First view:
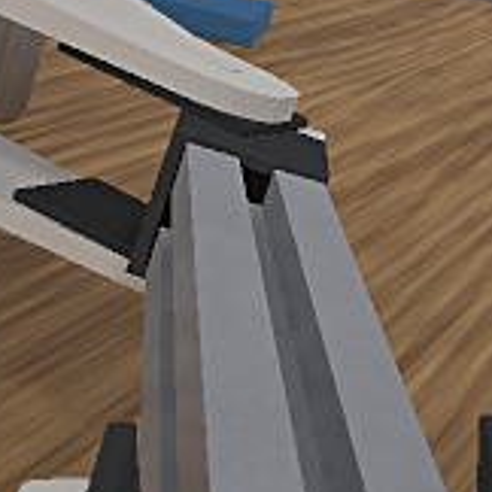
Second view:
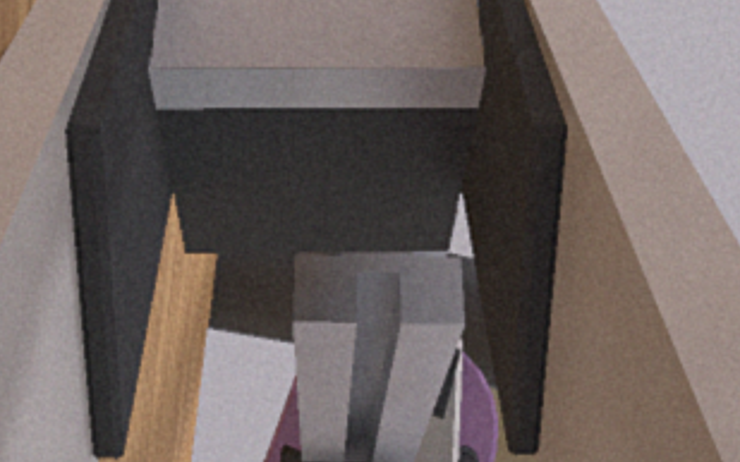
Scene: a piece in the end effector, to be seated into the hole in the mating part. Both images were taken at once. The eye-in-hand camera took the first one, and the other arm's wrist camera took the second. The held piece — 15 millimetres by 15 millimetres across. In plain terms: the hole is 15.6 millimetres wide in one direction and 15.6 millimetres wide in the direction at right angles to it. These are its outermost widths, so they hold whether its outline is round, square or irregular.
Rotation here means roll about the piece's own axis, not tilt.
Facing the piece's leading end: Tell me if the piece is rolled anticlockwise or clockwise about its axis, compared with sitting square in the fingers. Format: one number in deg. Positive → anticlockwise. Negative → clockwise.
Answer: +20
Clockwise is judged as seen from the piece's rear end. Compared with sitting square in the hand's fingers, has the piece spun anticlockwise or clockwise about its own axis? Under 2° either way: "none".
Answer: clockwise
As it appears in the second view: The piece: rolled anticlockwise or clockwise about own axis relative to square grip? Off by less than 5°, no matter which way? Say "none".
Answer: anticlockwise
